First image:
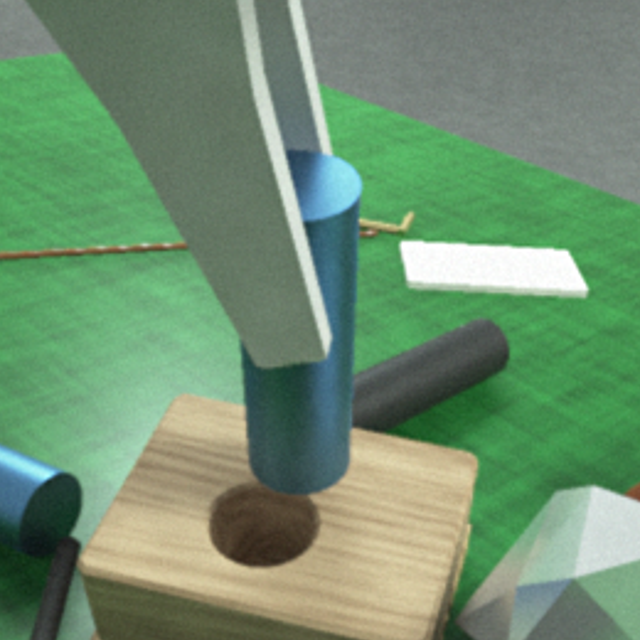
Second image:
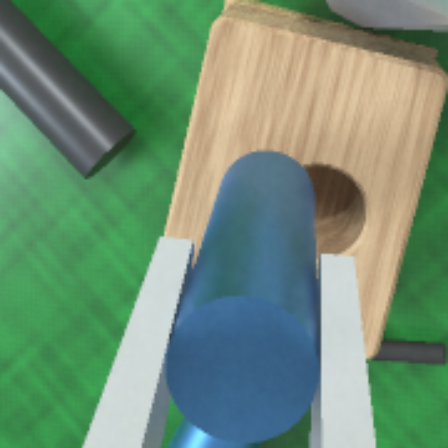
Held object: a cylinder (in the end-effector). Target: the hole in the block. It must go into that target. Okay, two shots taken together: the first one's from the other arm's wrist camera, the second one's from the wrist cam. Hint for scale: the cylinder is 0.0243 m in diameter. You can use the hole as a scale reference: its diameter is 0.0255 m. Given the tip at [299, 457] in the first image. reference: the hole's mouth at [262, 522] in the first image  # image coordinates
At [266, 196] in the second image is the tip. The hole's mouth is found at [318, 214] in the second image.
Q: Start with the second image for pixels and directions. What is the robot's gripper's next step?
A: Shift the cylinder 13.8 mm to the right and 6.8 mm further from the camera. Then push it straight in.
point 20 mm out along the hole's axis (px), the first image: [258, 463]
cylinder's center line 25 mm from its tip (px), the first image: [298, 378]
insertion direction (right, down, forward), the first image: [-0.04, 0.66, 0.75]
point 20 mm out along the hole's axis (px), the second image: [318, 247]
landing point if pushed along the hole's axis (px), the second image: [269, 183]
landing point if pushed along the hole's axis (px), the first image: [300, 484]
